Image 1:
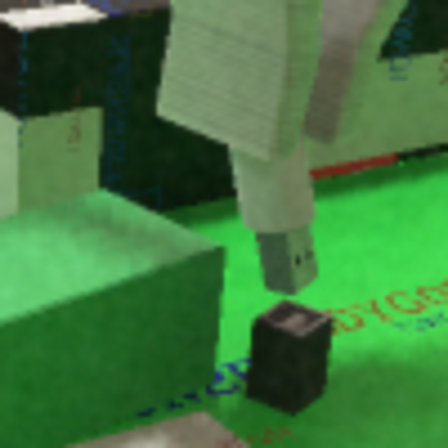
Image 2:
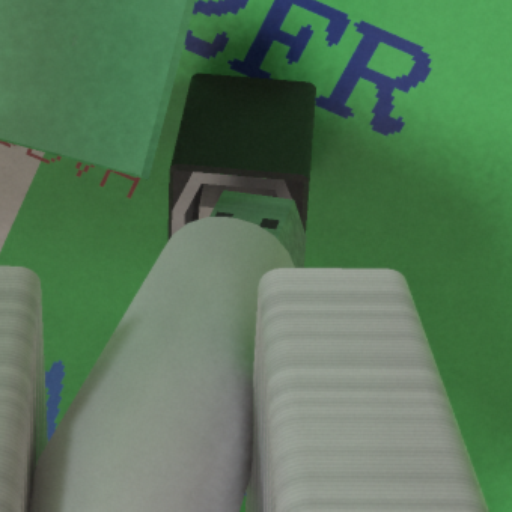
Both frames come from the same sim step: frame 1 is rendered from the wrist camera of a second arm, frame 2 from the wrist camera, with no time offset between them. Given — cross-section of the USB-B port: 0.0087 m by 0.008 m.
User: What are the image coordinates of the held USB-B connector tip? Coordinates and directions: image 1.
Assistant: (290, 285)
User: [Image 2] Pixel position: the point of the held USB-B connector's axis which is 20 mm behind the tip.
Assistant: (204, 351)
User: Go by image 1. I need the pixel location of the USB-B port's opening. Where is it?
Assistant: (294, 316)
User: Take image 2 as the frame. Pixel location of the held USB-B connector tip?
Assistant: (256, 237)
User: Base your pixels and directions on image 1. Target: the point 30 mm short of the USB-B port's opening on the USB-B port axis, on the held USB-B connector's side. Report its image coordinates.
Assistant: (310, 156)
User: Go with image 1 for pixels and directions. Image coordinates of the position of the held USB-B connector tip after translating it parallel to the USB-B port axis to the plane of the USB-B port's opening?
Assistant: (287, 308)
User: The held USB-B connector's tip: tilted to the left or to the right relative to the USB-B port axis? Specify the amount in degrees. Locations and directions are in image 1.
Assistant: 14.1° right
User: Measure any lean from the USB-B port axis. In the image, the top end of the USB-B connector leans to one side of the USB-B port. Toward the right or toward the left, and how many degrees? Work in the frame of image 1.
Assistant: Toward the left, 14.1°
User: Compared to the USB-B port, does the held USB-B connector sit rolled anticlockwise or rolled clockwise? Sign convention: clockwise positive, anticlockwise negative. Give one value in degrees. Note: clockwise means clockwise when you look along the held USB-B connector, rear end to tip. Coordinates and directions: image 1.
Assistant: -0.4
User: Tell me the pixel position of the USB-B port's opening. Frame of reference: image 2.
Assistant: (236, 226)
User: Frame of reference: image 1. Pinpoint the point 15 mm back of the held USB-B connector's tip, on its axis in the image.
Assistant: (277, 206)
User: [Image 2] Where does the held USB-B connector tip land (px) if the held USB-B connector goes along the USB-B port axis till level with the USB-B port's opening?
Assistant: (260, 203)
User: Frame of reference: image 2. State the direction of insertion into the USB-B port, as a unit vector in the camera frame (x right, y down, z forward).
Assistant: [0.14, -0.43, 0.89]
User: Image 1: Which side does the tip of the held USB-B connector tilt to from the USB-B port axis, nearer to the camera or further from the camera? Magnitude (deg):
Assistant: 0.4° nearer
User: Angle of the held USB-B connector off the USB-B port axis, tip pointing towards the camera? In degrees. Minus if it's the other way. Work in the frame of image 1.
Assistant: 0.4
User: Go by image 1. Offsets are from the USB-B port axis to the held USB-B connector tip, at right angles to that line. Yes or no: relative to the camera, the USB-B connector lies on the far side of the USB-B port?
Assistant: Yes
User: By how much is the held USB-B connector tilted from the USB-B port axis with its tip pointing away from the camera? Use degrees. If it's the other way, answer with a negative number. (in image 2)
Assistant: 12.1
